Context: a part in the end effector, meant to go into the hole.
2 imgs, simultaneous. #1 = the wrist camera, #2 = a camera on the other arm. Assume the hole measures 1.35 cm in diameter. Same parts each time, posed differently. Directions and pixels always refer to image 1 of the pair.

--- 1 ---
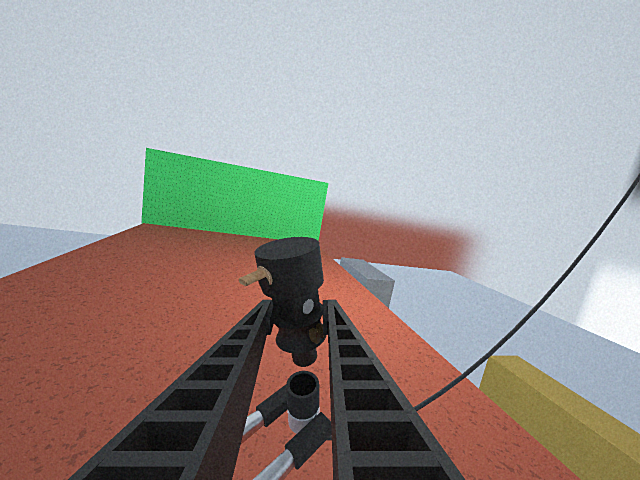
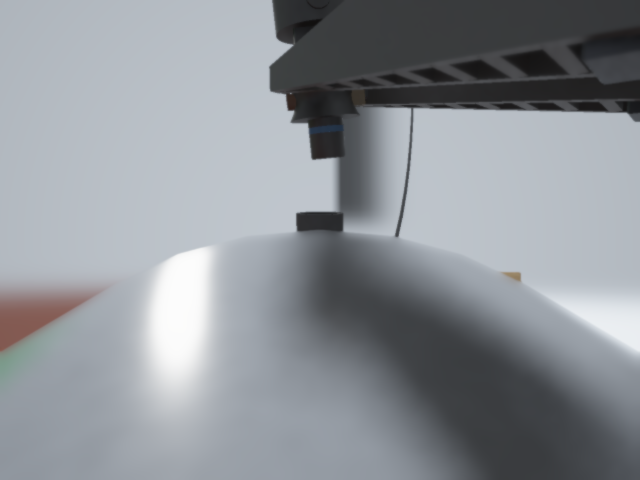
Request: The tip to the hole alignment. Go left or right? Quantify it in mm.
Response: Left, 1 mm

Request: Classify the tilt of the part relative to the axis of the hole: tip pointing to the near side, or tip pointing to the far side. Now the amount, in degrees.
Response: Near side, 2 degrees

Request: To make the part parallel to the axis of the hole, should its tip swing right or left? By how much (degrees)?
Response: Left, 6 degrees
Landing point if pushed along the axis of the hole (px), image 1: (305, 388)

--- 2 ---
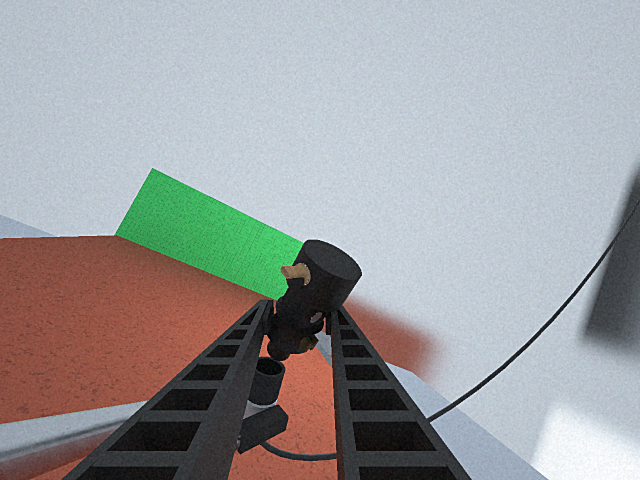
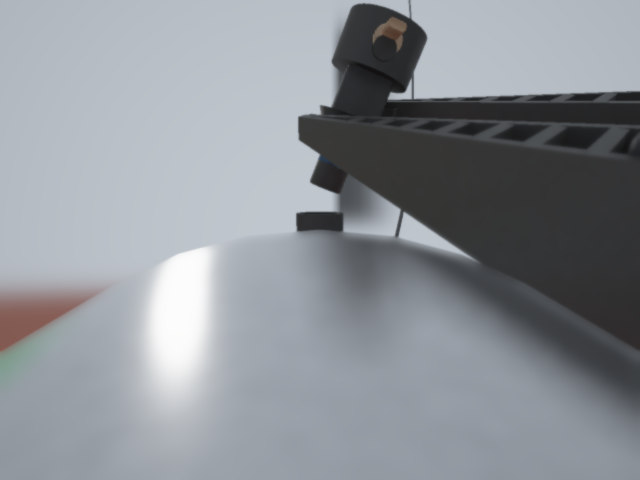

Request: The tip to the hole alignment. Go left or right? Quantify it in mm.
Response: Left, 2 mm

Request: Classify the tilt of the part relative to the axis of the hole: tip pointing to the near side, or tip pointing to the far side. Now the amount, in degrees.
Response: Far side, 19 degrees

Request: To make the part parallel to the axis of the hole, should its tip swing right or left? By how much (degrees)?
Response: Right, 12 degrees
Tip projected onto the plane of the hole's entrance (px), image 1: (273, 367)

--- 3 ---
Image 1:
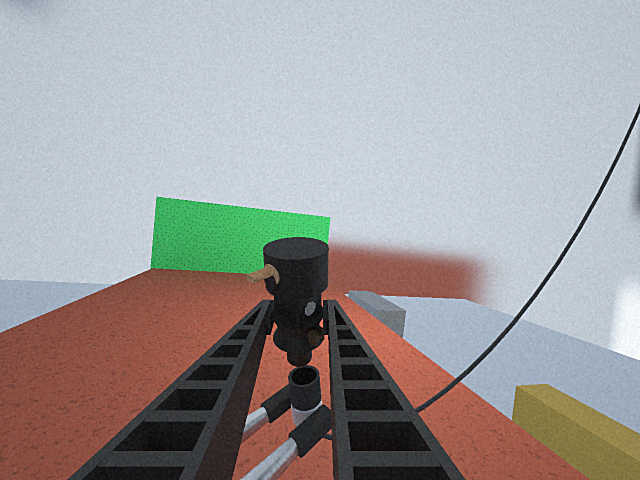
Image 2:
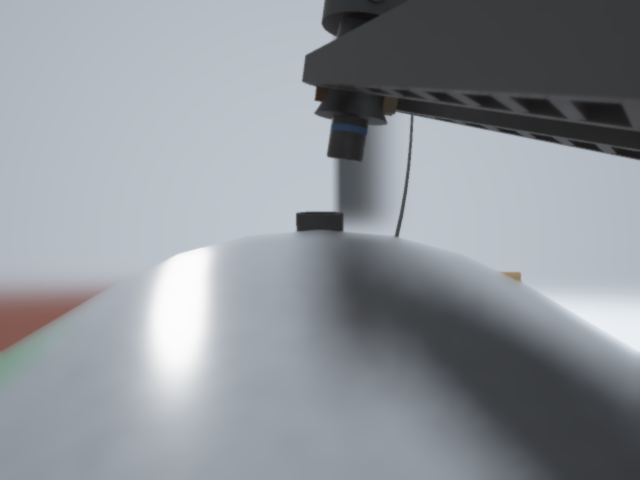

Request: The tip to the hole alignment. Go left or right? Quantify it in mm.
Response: Right, 1 mm

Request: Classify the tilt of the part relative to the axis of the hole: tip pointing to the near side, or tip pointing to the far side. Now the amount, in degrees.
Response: Far side, 8 degrees

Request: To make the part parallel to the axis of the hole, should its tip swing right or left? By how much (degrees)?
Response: Right, 3 degrees
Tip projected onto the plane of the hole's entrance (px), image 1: (302, 390)

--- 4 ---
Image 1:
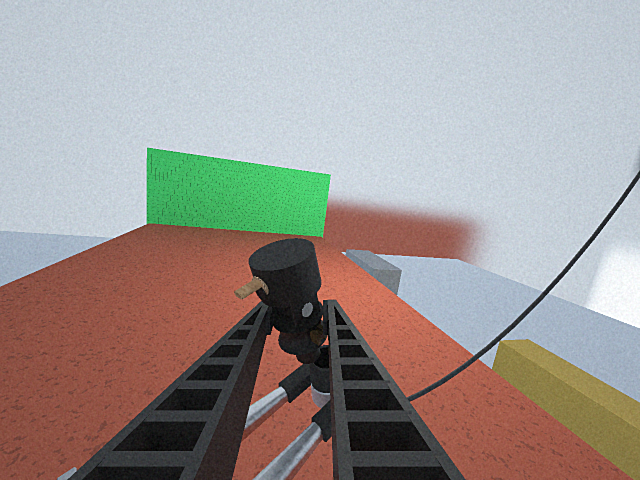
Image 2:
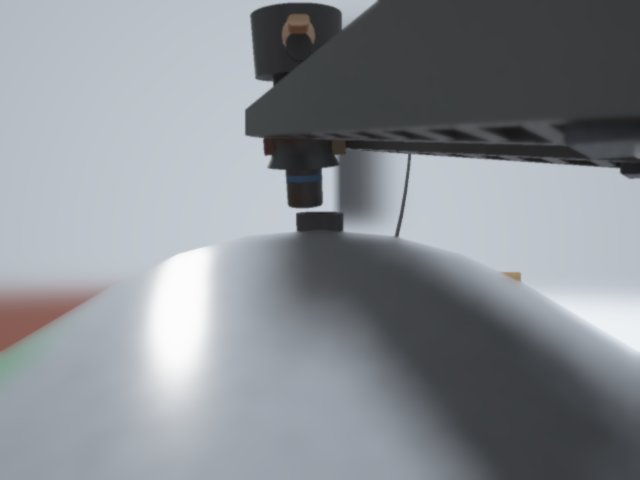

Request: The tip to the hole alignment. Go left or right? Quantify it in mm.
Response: Right, 8 mm

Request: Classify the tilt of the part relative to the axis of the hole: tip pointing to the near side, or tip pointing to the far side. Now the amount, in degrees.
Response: Far side, 4 degrees

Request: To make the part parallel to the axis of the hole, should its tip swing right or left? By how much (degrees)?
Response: Left, 8 degrees
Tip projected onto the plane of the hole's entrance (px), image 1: (308, 359)

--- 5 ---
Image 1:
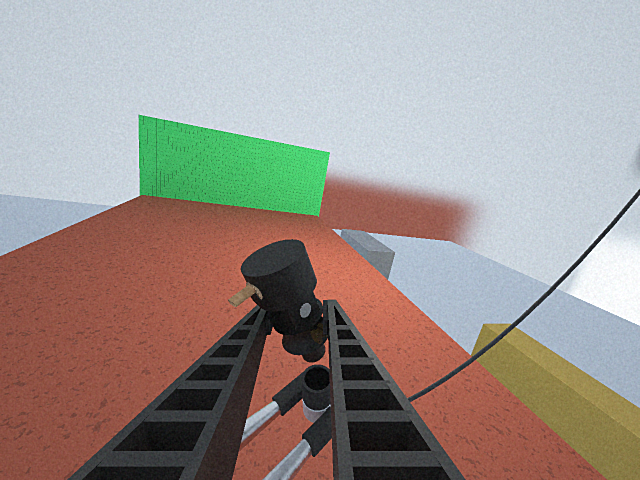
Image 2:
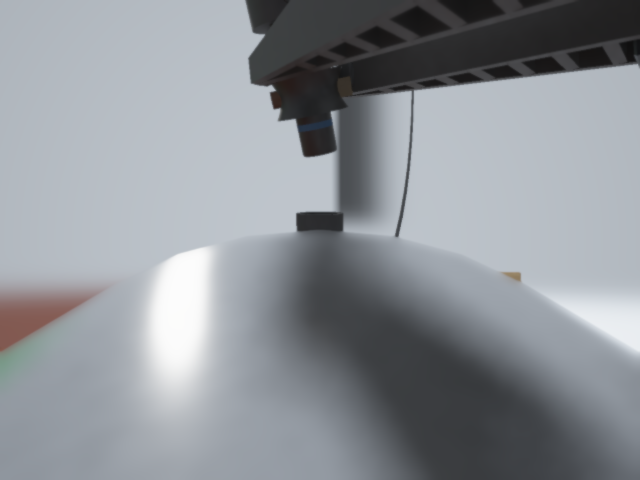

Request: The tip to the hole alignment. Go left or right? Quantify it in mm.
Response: Right, 1 mm

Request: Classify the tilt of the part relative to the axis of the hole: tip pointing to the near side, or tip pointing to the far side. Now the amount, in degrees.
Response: 0 degrees

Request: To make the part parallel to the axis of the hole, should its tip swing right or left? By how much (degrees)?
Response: Left, 17 degrees
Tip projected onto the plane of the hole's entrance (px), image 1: (314, 380)

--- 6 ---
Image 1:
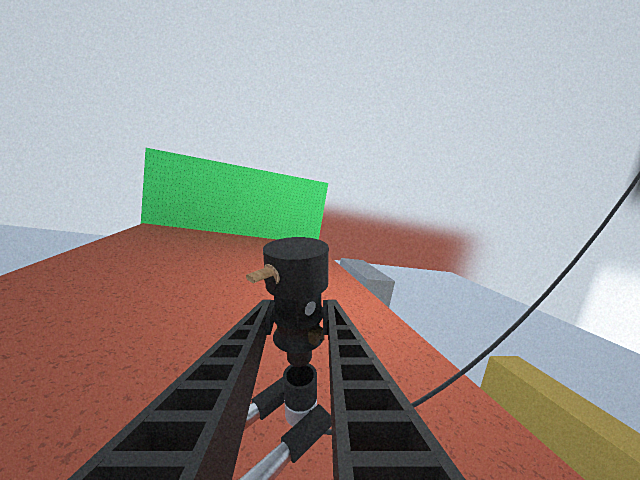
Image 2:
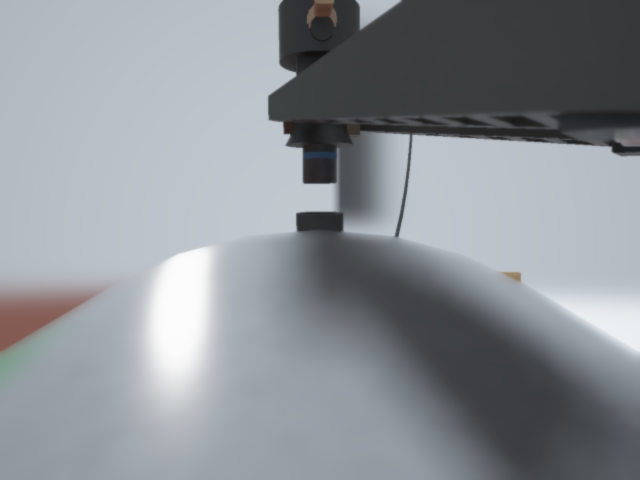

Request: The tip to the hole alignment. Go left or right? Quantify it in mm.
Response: 0 mm

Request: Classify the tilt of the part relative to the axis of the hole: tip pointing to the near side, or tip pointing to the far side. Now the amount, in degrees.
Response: 0 degrees

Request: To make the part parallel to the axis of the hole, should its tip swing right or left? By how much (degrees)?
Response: 0 degrees
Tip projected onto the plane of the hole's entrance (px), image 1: (300, 374)
